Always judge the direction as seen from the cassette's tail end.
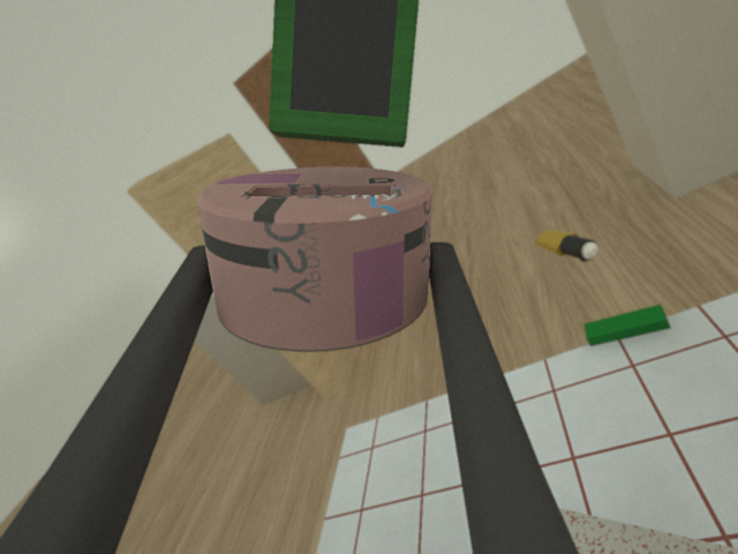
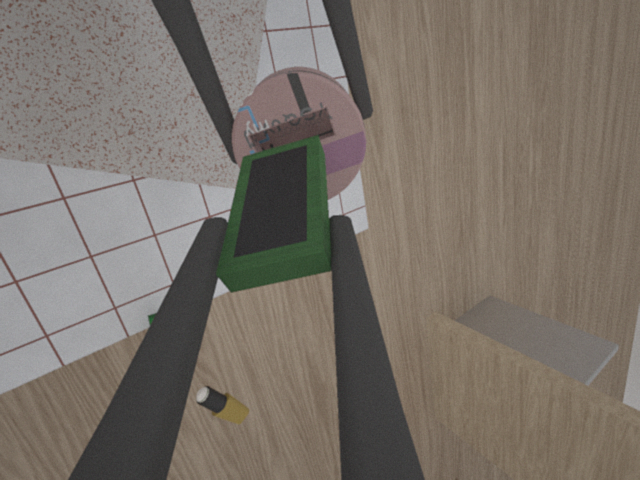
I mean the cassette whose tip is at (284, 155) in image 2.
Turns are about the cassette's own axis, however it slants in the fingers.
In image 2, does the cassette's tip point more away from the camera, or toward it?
away
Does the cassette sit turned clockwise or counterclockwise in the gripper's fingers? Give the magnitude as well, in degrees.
counterclockwise, 16°
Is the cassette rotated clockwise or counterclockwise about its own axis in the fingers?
counterclockwise
